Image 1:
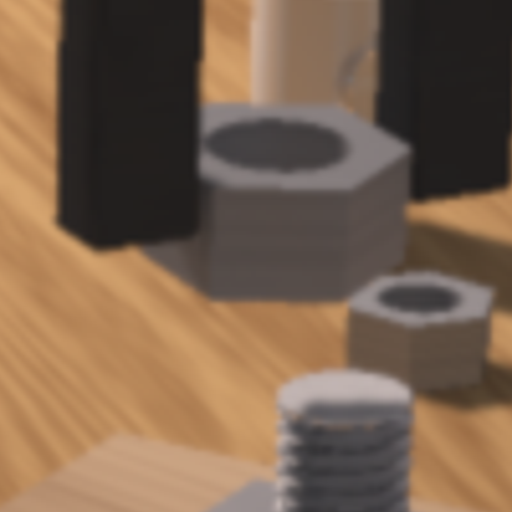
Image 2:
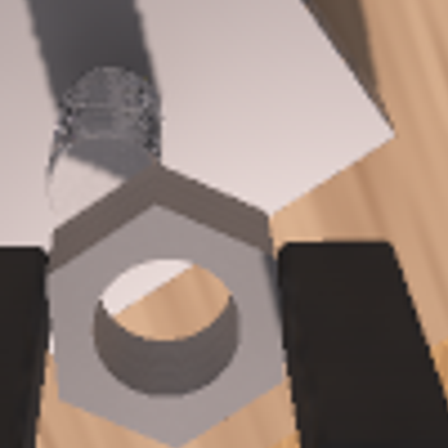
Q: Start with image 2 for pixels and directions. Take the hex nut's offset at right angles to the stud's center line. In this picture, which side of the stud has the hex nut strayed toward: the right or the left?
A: It has strayed toward the right.

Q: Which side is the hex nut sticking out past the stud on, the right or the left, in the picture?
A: right

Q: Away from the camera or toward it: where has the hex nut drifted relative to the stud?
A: Away from it

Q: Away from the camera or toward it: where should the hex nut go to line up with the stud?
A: Toward it

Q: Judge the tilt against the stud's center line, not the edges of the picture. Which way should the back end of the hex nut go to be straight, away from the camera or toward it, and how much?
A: Away from the camera, 3 degrees.

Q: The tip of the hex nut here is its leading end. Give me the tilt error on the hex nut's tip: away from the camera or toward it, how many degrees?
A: Away from the camera, 3°

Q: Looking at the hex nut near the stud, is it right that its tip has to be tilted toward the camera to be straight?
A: Yes
